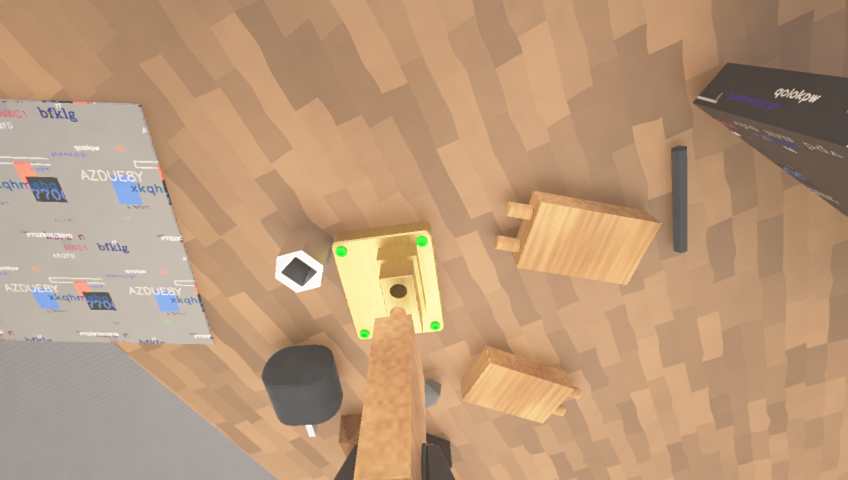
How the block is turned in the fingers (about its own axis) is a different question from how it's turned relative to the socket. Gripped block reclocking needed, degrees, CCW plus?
-8°
